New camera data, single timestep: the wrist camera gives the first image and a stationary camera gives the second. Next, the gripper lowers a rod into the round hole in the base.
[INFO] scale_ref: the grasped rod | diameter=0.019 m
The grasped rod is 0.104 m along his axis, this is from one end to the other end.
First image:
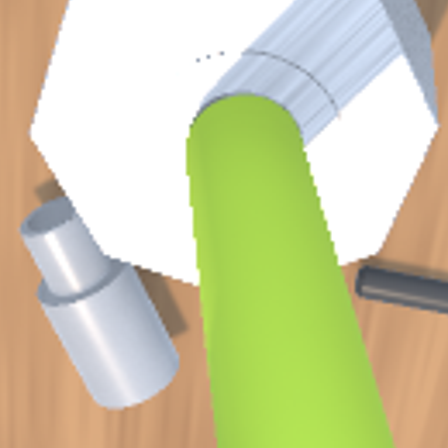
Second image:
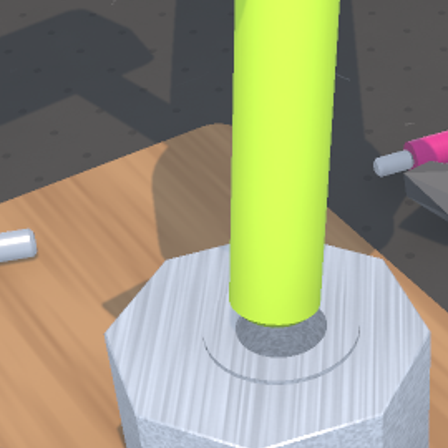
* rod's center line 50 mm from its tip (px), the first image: [275, 305]
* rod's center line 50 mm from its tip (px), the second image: [283, 83]
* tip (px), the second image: [274, 308]
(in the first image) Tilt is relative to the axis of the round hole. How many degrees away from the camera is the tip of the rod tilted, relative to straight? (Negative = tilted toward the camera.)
5°
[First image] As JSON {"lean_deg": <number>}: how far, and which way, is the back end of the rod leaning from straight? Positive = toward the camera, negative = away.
{"lean_deg": 5}
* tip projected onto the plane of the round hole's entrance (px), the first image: [244, 133]
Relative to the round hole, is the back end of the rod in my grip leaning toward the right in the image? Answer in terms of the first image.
Yes
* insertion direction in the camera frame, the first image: [0.06, -0.53, 0.85]
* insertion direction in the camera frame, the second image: [0.01, 0.73, 0.68]
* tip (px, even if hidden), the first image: [242, 144]
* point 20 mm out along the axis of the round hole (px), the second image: [275, 251]
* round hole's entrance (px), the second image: [281, 326]
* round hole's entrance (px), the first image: [244, 143]
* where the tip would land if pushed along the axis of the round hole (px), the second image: [275, 321]
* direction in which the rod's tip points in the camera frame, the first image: [-0.11, -0.47, 0.87]
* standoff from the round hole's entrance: 3.9 mm
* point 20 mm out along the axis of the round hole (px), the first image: [233, 205]
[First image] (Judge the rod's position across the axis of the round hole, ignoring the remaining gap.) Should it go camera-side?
No.
